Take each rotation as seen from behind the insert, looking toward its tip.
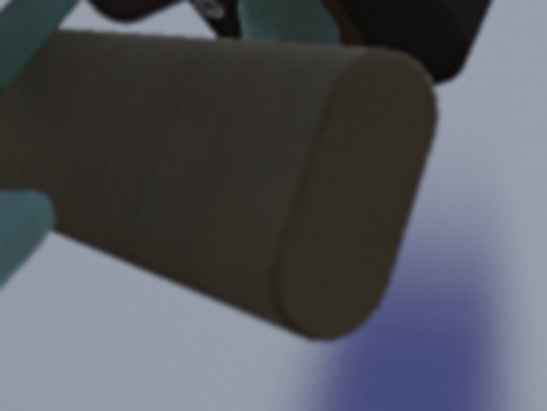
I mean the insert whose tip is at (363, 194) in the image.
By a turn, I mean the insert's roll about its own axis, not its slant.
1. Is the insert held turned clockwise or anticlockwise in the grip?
Clockwise

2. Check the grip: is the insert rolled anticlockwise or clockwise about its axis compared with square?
Clockwise
